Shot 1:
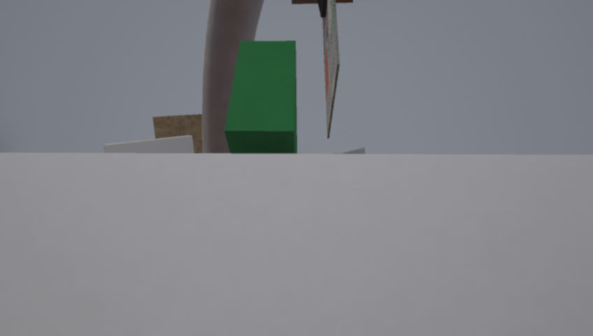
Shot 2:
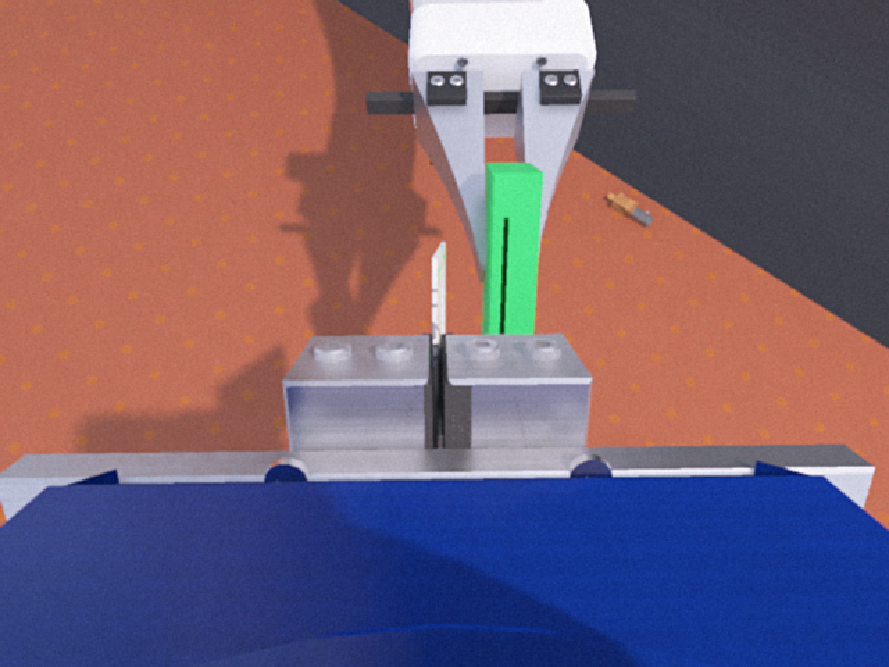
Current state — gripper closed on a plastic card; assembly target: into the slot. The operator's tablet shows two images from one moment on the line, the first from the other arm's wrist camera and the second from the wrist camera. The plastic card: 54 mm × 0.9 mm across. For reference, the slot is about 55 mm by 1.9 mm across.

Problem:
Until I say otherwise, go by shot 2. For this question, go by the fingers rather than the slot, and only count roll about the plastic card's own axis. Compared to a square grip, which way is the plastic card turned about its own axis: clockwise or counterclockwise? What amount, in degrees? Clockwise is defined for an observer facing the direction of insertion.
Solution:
0°
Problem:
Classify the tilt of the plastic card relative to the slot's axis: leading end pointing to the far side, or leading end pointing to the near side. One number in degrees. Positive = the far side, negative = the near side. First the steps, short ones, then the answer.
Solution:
If it were straight, the plastic card would be seen about 22° from end-on
It's seen about 11° from end-on
Its rear end leans 22 - 11 = 11° to the near side, so its leading end points to the far side
So: 11
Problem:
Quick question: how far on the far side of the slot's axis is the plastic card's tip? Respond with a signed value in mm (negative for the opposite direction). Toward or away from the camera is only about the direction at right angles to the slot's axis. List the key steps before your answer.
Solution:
Shot 2: leading end at (443, 326), slot at (503, 296)
Shot 1: leading end at (332, 107), slot at (283, 132)
Let g be the gap along the axis, d the offset away from shot 2's camera, and s the offset to the right in shot 2
s ≈ -20.7 mm
In shot 2 it looks 4.7 mm out along the axis: 0.33 g + 0.93 d + 0.16 s = 4.7
In shot 1 it looks 11.7 mm out along the axis: 0.74 g - 0.67 d + 0.02 s = 11.7
Solving: g = 18.3 mm, d = 2.1 mm
So: 2.1
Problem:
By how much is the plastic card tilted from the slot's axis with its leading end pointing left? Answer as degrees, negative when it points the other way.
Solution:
2
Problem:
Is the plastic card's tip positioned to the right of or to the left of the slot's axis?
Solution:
Left
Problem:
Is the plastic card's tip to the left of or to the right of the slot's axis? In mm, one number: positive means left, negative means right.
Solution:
20.7
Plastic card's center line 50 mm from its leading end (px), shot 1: (328, 23)
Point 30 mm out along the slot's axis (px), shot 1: (285, 82)
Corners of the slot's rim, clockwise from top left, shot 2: (503, 218), (509, 218), (503, 366), (498, 366)
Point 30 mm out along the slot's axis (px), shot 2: (511, 329)
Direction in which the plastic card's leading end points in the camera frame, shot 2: [0.01, -0.20, 0.98]
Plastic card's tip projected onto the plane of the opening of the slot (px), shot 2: (445, 307)
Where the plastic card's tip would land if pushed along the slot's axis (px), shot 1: (334, 139)
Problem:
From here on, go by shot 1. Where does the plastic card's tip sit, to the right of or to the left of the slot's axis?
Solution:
Right
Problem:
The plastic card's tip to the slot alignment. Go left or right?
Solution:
Left
